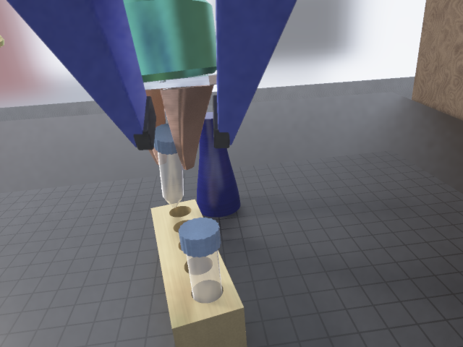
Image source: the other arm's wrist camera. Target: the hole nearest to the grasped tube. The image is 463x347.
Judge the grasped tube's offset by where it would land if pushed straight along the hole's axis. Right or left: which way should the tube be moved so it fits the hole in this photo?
right

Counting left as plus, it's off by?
4 mm

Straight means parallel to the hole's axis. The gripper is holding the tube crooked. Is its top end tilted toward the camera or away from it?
toward

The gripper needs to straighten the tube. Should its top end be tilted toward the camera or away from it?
away

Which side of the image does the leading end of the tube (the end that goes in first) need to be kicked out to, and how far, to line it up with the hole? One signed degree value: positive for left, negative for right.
-3°

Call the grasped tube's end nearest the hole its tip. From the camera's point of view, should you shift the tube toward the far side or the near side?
The near side
